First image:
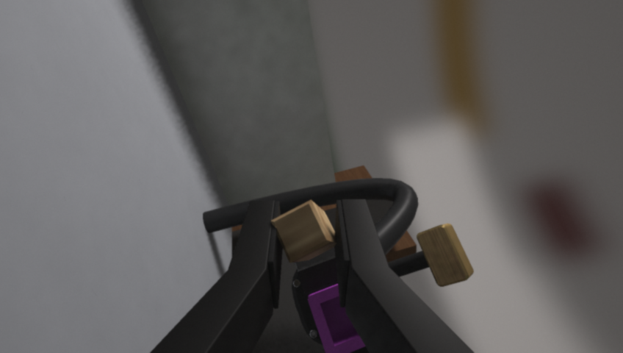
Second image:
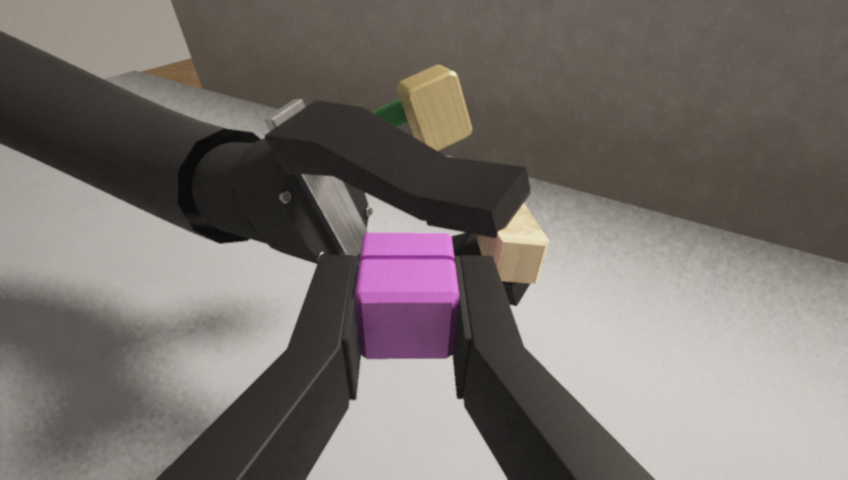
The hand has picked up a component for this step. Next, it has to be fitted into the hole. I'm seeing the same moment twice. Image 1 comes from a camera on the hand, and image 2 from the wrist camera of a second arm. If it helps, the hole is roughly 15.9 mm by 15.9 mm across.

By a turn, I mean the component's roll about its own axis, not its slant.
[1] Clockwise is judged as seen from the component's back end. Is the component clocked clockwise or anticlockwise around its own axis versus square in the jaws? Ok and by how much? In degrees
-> 25° anticlockwise
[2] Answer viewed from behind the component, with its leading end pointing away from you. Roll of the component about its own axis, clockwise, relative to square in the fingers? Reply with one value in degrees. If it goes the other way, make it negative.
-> -25
